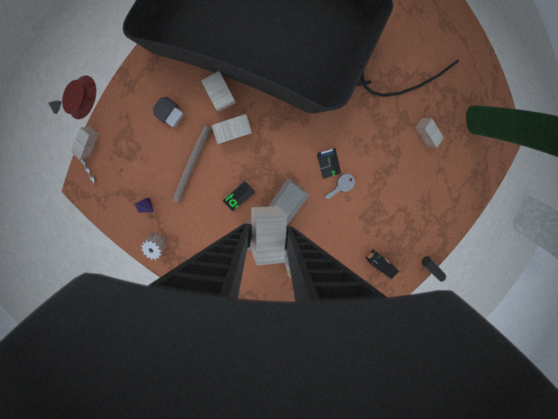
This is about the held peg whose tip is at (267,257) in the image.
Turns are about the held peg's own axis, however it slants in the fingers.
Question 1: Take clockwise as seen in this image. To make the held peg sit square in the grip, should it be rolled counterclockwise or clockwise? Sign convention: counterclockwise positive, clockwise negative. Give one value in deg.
-13

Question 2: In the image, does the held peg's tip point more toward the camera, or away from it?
Away

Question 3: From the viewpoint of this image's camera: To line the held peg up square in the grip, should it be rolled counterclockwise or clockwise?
Clockwise
